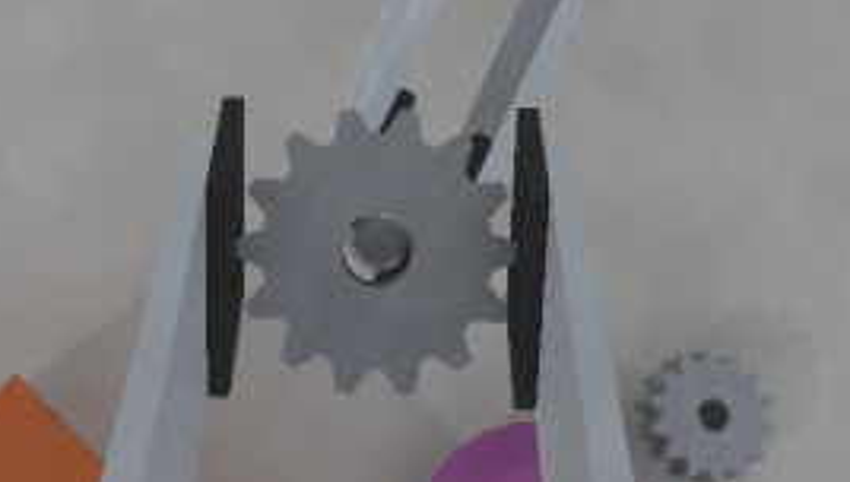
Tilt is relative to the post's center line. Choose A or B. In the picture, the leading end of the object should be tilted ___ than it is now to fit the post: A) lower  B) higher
B
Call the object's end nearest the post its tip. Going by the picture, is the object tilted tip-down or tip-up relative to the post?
tip-down
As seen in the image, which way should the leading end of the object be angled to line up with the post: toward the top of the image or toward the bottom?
top
